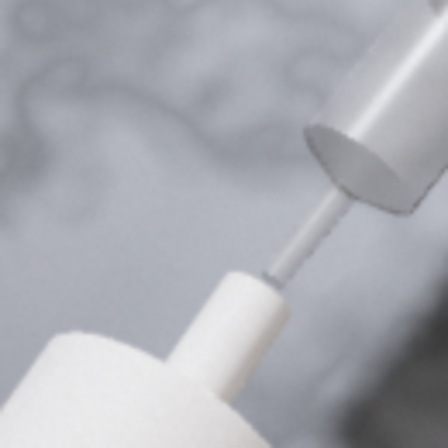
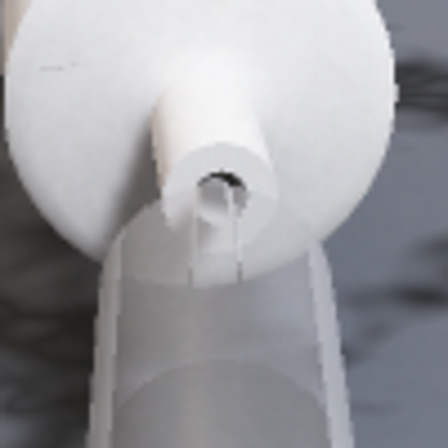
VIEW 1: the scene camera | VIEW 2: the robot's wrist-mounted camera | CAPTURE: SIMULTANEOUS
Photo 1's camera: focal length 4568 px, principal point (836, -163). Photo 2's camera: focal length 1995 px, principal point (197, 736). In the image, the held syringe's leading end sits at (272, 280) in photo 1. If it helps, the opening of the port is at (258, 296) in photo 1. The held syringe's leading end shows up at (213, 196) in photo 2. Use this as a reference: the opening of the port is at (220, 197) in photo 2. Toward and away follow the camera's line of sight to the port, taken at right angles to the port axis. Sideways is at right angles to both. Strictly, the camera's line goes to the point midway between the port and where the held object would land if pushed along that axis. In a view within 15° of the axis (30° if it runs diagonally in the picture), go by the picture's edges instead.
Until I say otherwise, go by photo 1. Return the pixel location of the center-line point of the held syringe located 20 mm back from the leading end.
(365, 163)
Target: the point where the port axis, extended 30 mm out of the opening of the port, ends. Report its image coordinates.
(383, 115)
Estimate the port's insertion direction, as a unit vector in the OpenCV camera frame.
[-0.48, 0.74, -0.47]
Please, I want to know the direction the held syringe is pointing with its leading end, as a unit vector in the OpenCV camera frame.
[-0.55, 0.71, -0.44]
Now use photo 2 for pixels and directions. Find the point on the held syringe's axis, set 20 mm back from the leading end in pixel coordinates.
(216, 302)
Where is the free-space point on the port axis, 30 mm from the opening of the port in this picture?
(256, 366)
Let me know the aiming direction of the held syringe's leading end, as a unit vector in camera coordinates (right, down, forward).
[0.00, -0.62, 0.79]
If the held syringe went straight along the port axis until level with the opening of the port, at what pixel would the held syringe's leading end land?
(210, 185)
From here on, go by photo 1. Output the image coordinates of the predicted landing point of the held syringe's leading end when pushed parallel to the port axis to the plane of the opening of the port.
(262, 294)
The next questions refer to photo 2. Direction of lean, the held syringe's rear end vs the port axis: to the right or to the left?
Left
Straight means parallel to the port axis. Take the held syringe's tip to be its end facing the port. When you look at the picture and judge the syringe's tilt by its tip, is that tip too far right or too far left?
The tip is too far right.
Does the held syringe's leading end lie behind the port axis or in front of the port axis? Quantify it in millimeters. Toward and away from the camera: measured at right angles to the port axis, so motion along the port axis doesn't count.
In front, 1.3 mm
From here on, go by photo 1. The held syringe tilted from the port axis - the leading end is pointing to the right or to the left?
Left
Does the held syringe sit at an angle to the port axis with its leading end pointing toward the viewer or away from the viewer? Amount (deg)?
Away, 2°
